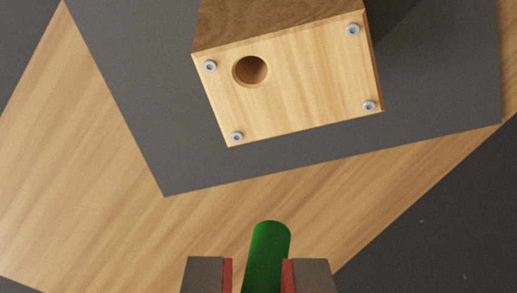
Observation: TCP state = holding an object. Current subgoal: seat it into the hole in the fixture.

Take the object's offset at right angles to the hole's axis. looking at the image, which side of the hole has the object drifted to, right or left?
right
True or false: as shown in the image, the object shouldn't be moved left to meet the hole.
False
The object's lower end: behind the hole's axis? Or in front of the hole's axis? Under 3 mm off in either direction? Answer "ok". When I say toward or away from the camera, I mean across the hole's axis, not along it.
Behind
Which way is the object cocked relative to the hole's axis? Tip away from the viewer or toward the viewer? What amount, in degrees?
Away, 1°
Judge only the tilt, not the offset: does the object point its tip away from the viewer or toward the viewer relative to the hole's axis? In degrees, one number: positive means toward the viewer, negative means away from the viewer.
-1
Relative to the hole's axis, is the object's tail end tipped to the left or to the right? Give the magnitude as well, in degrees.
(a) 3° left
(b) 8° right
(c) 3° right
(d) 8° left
d
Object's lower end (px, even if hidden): x=272, y=230
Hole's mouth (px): x=251, y=71
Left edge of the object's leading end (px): x=258, y=229
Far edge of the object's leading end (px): x=272, y=241
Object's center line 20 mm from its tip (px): x=262, y=288
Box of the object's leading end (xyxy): [258, 220, 286, 241]
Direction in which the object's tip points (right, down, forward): [0.14, -0.59, 0.80]
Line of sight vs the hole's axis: 30°
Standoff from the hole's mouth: 77.4 mm
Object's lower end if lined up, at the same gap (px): x=247, y=220
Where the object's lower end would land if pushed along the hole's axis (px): x=269, y=81
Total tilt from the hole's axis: 8°
